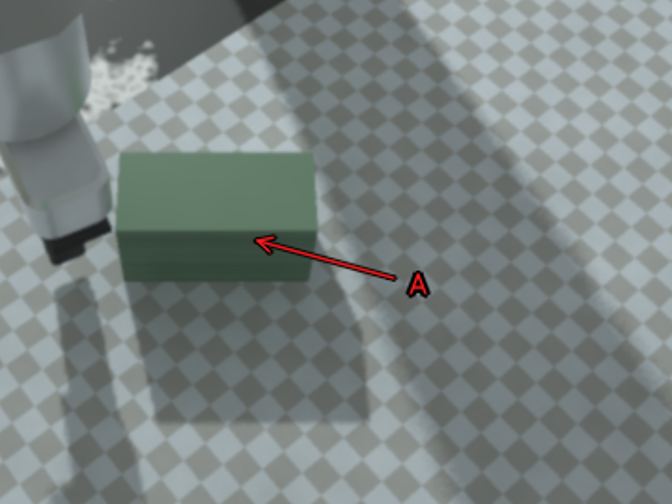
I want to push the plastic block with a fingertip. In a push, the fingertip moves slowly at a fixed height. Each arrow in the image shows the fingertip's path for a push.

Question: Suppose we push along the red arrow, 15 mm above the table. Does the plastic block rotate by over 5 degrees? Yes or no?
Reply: No
